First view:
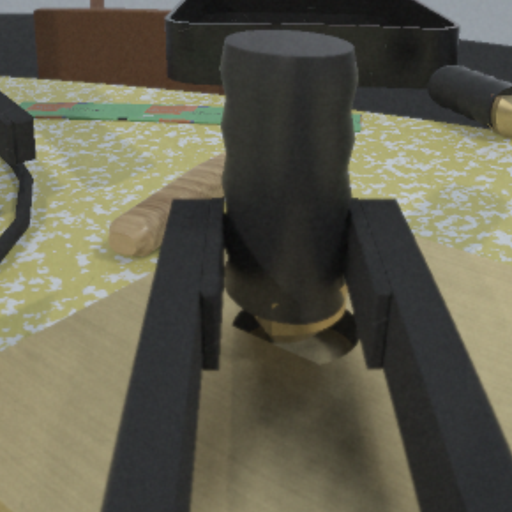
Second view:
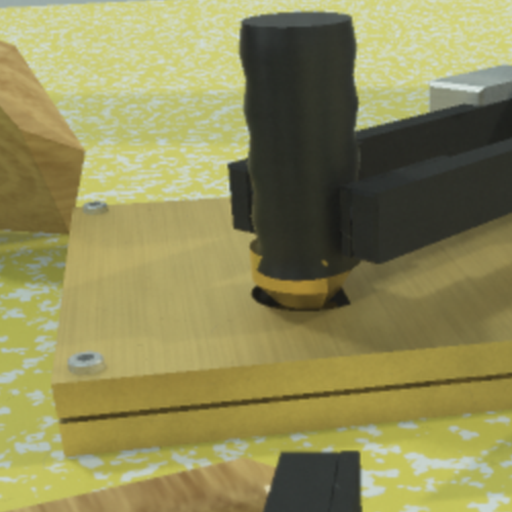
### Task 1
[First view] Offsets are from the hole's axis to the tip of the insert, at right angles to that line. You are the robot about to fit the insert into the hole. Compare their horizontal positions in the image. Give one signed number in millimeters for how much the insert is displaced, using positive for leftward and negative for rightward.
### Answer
+2.7 mm

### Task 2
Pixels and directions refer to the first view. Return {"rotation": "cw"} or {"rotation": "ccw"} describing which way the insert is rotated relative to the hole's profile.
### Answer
{"rotation": "cw"}

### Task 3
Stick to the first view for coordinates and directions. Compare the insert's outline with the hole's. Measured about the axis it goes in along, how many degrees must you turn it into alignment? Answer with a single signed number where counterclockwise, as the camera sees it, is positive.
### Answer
+27.7 degrees

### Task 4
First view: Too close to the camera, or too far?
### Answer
Too far.

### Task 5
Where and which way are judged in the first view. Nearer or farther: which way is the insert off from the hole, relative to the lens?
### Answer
Farther
